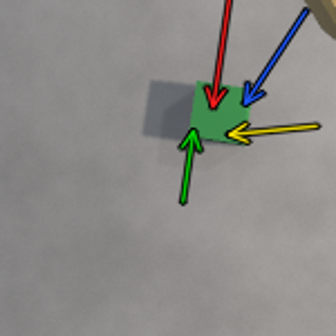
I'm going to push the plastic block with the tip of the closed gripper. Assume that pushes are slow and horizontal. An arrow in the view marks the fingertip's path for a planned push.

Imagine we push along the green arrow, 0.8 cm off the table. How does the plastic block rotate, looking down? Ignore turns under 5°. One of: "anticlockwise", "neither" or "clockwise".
clockwise
